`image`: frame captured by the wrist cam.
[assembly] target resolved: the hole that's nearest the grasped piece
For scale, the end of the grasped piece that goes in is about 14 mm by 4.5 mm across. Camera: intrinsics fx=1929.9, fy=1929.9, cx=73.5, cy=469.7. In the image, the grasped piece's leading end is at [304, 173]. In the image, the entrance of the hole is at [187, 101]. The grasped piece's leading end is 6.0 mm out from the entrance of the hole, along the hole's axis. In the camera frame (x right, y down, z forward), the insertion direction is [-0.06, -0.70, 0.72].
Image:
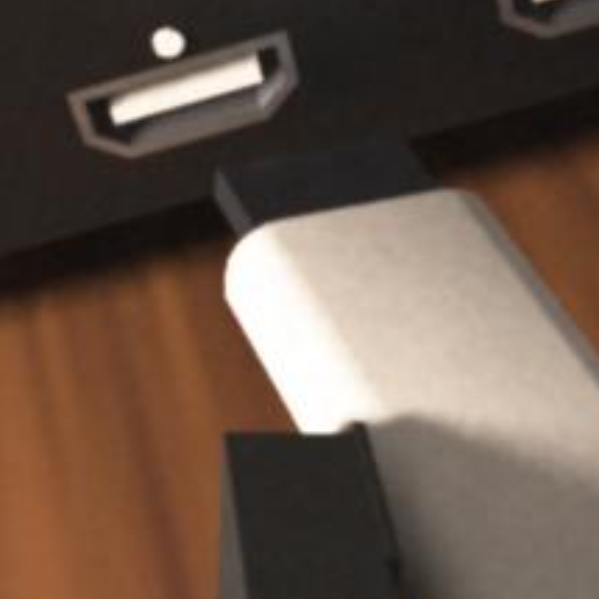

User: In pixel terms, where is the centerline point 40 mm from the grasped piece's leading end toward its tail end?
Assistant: [562, 566]
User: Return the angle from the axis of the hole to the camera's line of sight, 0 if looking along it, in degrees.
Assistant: 34°
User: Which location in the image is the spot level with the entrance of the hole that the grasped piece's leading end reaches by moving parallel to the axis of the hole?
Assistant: [293, 125]
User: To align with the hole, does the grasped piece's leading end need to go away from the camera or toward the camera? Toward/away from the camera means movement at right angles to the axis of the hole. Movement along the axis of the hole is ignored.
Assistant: toward
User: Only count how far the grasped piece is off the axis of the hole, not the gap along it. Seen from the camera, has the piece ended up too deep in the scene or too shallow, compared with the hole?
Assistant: Too deep
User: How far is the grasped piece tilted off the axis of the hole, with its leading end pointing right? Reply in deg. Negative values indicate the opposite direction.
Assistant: -13
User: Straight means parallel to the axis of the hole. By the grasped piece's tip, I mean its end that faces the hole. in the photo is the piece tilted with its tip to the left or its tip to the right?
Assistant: left
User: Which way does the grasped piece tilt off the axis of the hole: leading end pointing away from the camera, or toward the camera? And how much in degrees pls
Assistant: toward, 4°
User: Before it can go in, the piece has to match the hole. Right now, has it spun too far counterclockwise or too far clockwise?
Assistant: clockwise
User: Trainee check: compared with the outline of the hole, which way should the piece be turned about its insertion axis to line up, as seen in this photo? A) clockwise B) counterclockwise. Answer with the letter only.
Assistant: B
